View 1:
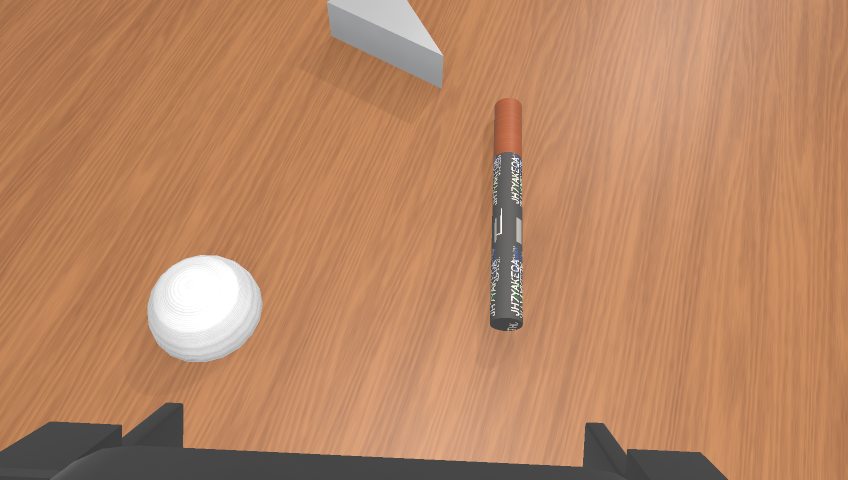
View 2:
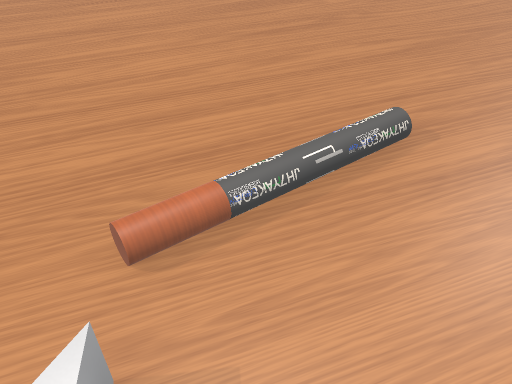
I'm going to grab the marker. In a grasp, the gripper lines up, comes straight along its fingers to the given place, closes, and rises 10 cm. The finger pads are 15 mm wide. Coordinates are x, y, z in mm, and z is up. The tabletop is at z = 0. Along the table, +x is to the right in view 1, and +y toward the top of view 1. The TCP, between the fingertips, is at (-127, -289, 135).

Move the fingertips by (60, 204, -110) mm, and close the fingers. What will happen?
The fingers miss it, and close on air.
